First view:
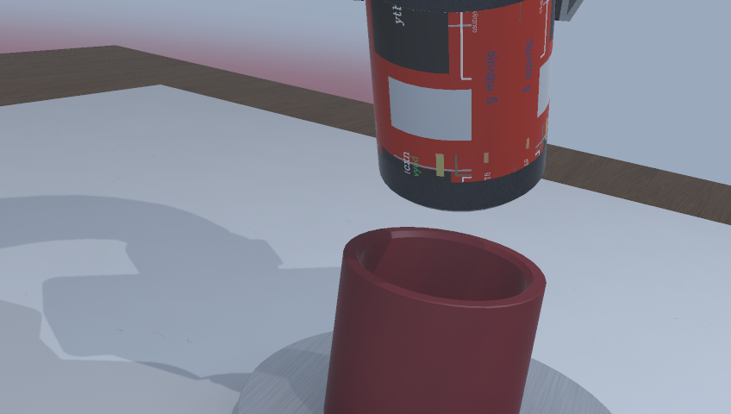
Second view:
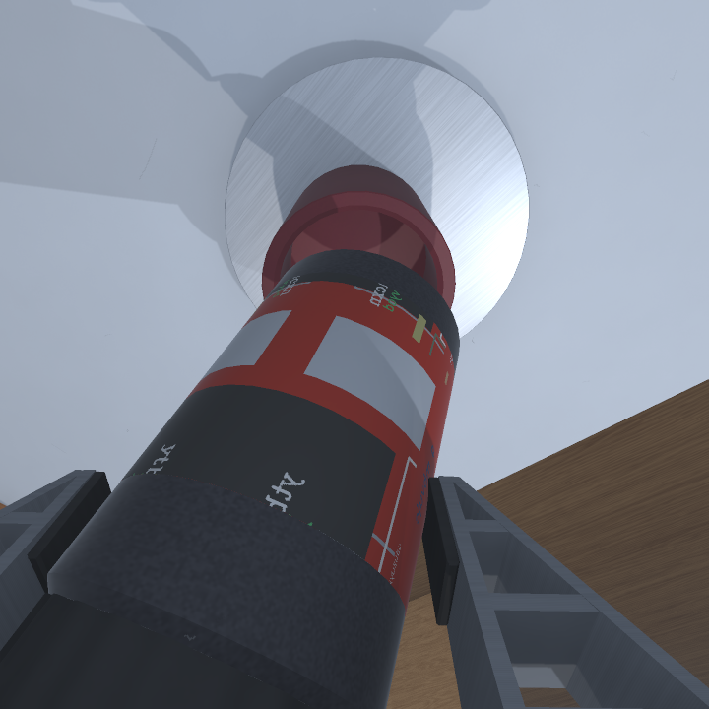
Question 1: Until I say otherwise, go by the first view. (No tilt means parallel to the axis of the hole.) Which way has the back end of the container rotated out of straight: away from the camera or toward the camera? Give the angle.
Toward the camera, 19.8°
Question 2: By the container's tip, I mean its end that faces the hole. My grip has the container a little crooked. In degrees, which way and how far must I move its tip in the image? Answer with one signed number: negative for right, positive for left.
8.3°
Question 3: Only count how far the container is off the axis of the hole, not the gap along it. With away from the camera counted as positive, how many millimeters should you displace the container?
-3 mm
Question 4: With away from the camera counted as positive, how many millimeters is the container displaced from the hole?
3 mm
